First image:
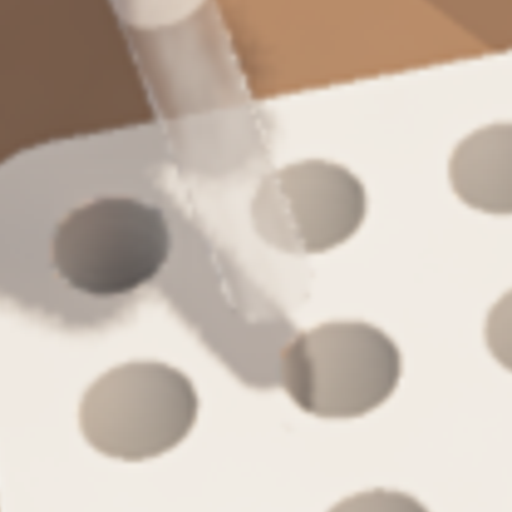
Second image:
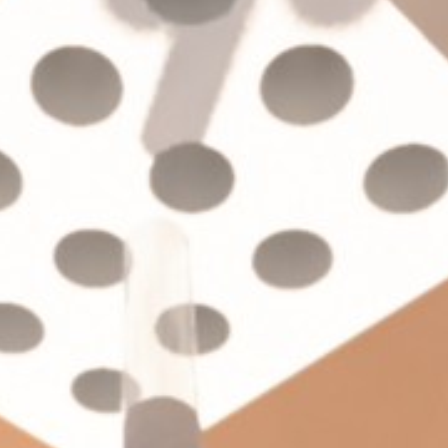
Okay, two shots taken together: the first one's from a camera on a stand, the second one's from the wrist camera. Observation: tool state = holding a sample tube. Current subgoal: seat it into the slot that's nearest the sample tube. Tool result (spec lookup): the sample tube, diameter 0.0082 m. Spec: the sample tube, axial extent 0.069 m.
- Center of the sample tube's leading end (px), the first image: (272, 292)
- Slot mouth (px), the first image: (341, 367)
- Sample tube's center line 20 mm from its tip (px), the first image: (211, 126)
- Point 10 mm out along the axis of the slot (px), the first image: (325, 304)
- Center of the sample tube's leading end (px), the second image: (157, 243)
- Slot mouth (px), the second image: (191, 180)
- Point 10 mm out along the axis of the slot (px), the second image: (189, 233)
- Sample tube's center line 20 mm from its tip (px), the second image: (159, 341)
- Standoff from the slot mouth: 14.6 mm
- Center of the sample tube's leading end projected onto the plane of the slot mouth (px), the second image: (161, 165)
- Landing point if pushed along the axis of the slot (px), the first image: (297, 385)
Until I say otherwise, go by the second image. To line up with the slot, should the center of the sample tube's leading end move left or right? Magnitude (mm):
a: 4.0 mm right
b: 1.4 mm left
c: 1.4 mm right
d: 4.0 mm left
a
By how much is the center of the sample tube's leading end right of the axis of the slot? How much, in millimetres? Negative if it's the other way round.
-4.0
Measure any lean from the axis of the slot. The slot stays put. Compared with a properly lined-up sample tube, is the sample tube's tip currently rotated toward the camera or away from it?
The tip is rotated 10° away from the camera.
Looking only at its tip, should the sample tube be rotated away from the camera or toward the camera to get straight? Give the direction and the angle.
Toward the camera, 10°
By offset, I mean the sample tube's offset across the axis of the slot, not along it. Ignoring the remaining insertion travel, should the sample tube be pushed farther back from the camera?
Yes.
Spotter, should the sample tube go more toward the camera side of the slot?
No
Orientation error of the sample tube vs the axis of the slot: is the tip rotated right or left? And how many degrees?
3° left
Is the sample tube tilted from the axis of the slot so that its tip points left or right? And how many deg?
3° left
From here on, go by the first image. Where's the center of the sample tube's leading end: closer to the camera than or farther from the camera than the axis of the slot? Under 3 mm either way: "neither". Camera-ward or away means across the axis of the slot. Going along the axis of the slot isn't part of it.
neither
